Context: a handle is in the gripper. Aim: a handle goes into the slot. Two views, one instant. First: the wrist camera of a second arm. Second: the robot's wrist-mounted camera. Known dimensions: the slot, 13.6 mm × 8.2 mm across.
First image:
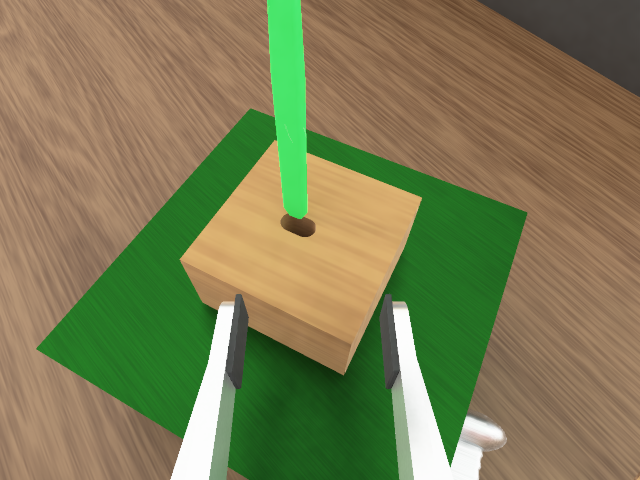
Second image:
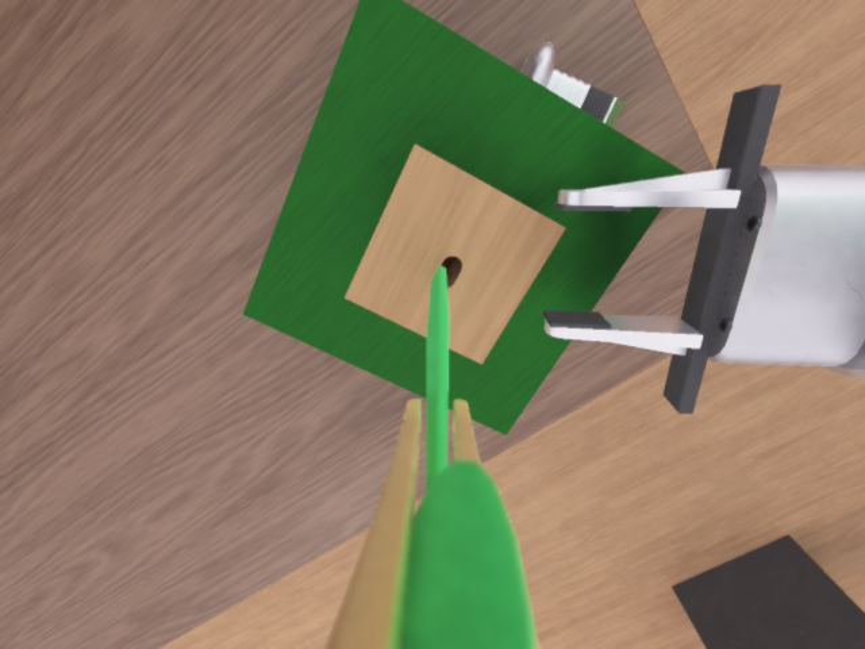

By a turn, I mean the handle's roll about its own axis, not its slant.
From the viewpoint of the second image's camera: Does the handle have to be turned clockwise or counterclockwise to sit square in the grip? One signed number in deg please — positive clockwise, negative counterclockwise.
-24

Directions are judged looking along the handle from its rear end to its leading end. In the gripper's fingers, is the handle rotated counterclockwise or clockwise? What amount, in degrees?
24° clockwise
